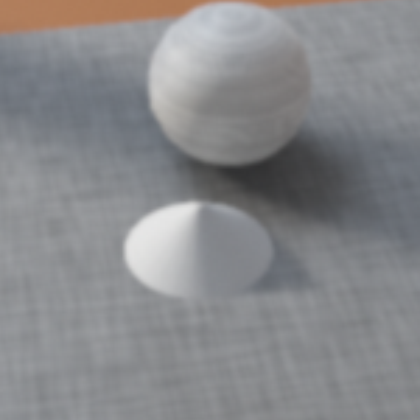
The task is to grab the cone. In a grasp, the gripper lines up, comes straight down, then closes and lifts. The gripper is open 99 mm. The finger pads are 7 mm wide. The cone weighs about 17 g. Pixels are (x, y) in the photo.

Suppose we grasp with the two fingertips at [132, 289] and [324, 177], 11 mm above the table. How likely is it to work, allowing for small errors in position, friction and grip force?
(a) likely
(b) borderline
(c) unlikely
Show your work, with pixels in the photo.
Way in: clear.
The fingers overlap it by 6 mm from their tips.
They meet a corner or a slope.
That's too steep for friction to hold.
Answer: c
